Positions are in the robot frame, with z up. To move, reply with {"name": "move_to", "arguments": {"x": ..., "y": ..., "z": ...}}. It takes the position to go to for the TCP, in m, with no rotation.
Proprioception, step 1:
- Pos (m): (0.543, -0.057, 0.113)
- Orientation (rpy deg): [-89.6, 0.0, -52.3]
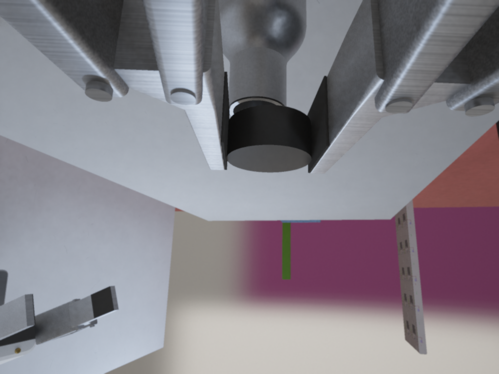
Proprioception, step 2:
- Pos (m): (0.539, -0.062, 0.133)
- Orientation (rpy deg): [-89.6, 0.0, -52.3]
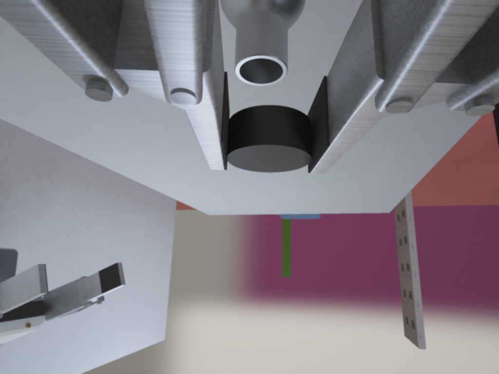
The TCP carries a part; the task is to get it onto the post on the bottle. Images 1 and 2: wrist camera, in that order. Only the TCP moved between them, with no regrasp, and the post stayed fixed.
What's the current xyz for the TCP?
(0.539, -0.062, 0.133)
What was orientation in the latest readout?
[-89.6, 0.0, -52.3]
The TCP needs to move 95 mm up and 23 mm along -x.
{"name": "move_to", "arguments": {"x": 0.516, "y": -0.062, "z": 0.228}}
